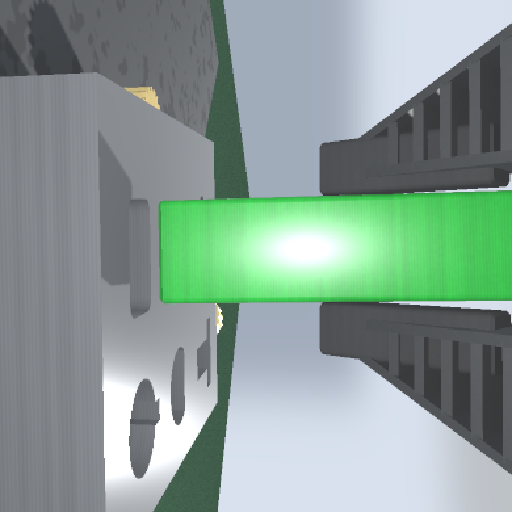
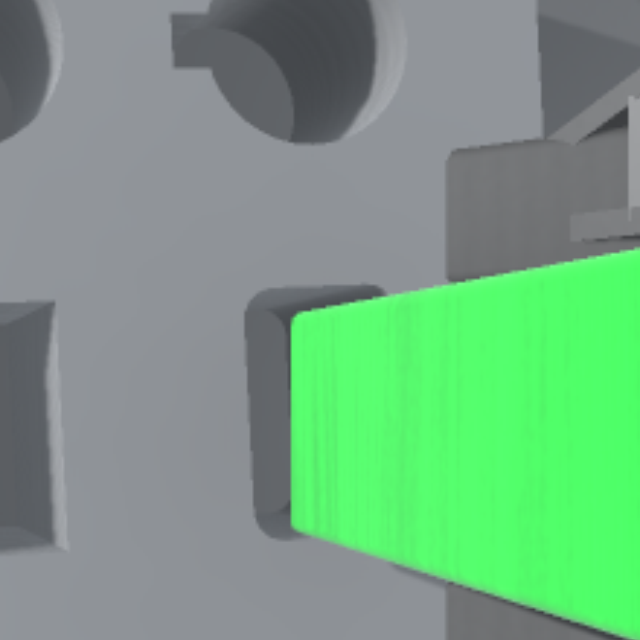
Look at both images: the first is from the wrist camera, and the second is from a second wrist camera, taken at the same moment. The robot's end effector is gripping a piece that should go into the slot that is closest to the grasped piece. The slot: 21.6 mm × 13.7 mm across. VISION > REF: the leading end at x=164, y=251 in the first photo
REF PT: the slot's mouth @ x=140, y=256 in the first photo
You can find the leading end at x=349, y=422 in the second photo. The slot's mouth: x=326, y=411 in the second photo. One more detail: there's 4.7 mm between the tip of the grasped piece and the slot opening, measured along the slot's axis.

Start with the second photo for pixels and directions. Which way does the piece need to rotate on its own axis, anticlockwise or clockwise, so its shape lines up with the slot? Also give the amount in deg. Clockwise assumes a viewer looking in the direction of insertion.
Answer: anticlockwise, 3°

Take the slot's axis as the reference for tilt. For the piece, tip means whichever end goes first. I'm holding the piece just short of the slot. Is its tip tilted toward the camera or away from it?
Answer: Away from the camera.

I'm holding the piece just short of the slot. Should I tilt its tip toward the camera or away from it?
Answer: Toward the camera.

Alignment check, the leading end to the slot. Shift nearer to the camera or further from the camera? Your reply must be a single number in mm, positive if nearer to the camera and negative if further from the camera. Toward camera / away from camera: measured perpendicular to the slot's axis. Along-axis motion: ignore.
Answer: 0.6

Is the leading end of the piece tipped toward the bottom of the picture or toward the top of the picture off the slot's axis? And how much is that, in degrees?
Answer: up, 1°

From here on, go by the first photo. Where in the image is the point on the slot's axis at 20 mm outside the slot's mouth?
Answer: x=247, y=256

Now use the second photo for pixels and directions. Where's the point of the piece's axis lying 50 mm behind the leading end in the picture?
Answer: x=595, y=437

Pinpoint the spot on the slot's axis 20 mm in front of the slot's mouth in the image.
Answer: x=404, y=410

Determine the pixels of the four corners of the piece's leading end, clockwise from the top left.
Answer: x=297, y=320, x=401, y=321, x=400, y=523, x=296, y=524

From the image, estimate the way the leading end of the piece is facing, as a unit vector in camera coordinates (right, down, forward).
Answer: [-0.18, 0.00, 0.98]

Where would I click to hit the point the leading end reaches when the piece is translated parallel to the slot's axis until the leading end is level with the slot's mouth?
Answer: x=332, y=422

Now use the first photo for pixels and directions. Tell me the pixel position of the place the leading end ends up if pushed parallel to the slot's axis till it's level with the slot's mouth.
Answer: x=139, y=252

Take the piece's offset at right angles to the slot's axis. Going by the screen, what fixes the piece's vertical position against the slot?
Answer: Bring it lower

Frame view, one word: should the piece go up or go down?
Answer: down
